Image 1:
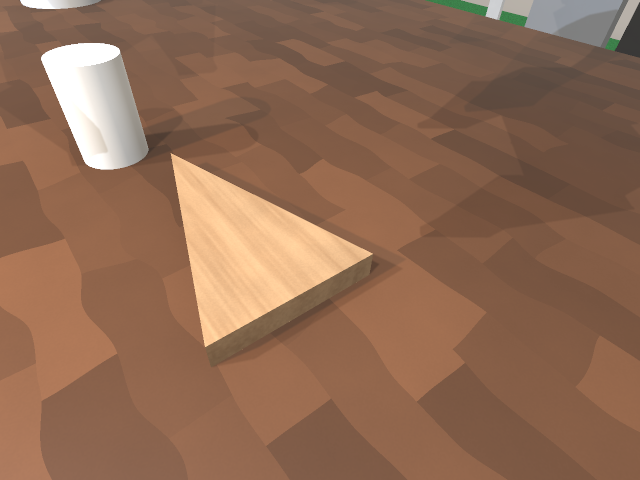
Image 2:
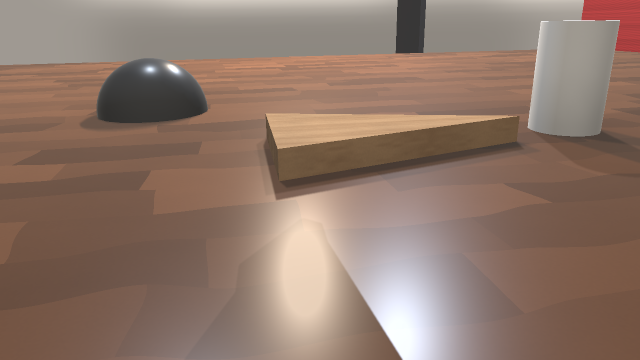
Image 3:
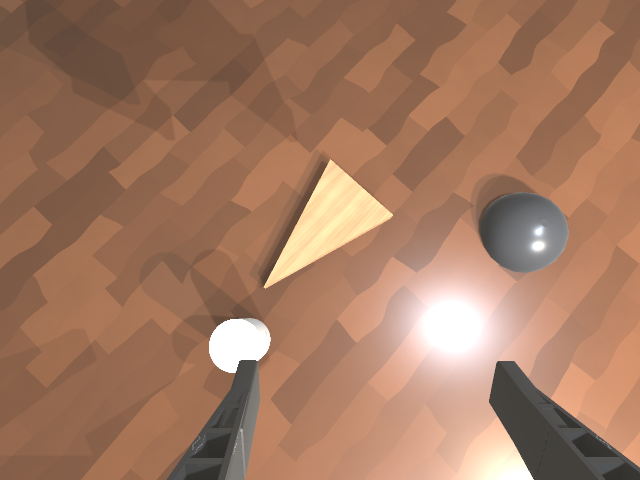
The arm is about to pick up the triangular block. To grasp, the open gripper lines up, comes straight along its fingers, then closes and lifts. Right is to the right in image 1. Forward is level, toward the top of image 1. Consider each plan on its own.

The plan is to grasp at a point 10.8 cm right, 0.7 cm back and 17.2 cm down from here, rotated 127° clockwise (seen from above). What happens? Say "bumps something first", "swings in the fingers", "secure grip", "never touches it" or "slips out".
bumps something first

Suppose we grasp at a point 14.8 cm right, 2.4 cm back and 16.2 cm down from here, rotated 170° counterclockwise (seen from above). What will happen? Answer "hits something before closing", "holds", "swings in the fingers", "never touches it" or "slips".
slips

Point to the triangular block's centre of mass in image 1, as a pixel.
(245, 245)
